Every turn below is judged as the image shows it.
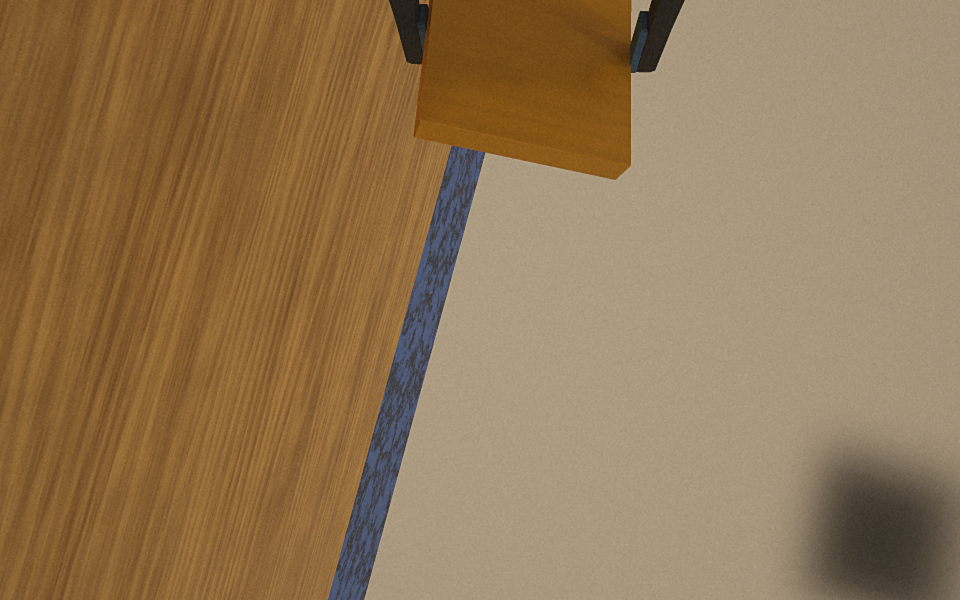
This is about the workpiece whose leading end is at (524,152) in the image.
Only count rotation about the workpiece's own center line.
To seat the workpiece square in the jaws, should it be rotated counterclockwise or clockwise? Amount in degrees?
Counterclockwise, 18.3°

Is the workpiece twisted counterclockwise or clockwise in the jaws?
Clockwise
